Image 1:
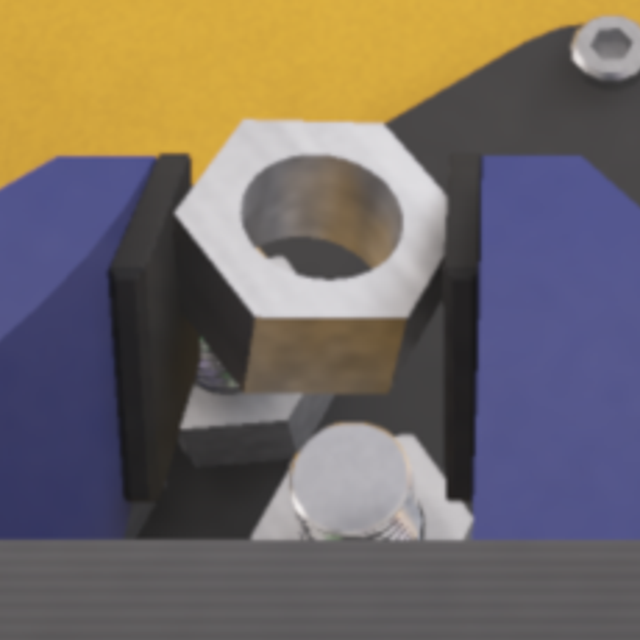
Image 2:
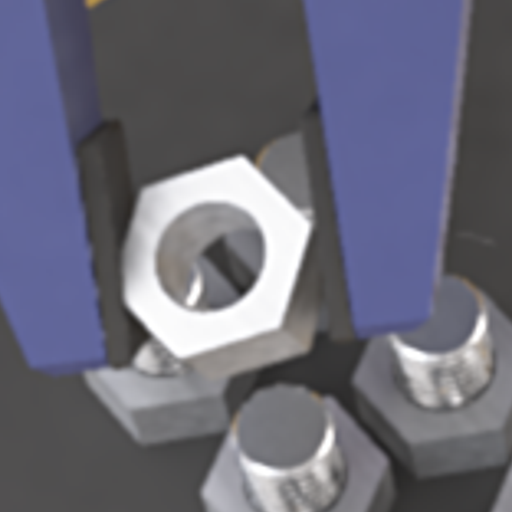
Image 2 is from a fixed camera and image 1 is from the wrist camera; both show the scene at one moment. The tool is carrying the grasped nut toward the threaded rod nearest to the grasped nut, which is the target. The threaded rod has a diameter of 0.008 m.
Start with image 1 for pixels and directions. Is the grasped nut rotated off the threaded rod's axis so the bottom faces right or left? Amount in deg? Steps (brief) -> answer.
Bottom at [307, 297]
10 mm back along its center line: [330, 174]
If it were straight, that would be at [283, 200]
The difference has a component of 51.6 px right
At about 20.39 px/mm, that's 51.6 / 20.39 = 2.5 mm
Its rear end leans asin(2.5 / 10) = 14° that way, so its bottom points left
Answer: Left, 14°

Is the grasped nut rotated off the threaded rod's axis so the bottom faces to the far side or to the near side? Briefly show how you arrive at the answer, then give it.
Bottom at [307, 297]
10 mm back along its center line: [330, 174]
If it were straight, that would be at [283, 200]
The difference has a component of 19.0 px to the far side
At about 17.2 px/mm, that's 19.0 / 17.2 = 1.1 mm
Its rear end leans asin(1.1 / 10) = 6° that way, so its bottom points to the near side
Answer: Near side

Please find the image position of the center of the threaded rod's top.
[349, 476]

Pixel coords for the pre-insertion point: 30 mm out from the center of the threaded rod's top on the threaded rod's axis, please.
[292, 238]

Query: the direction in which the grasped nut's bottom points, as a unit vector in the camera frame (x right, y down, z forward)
[-0.18, 0.66, 0.73]

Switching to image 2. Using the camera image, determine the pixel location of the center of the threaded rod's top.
[282, 429]

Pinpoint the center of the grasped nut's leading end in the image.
[242, 284]

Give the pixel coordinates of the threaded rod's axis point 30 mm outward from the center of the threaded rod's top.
[231, 241]

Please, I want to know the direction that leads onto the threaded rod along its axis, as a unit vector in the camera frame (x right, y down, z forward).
[0.02, 0.46, 0.89]

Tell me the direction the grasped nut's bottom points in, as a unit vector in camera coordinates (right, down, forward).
[0.21, 0.27, 0.94]

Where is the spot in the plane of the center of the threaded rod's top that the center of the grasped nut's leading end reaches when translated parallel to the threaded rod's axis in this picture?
[282, 429]

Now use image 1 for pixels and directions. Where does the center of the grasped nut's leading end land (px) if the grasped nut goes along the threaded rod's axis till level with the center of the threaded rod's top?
[350, 476]

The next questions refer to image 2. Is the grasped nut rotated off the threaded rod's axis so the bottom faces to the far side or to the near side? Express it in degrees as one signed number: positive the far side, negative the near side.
8
